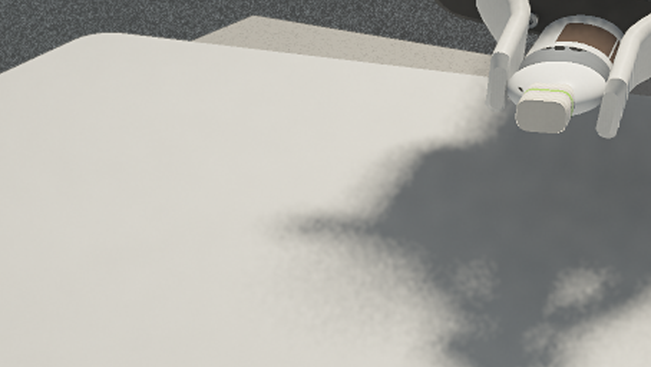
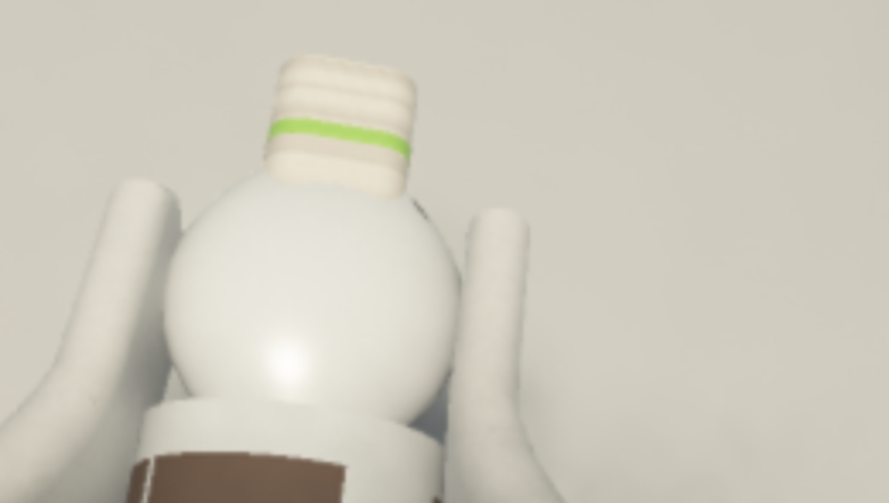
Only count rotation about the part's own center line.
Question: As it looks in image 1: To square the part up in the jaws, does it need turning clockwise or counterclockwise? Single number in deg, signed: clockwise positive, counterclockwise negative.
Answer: 9.5

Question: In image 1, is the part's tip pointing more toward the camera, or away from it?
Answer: toward
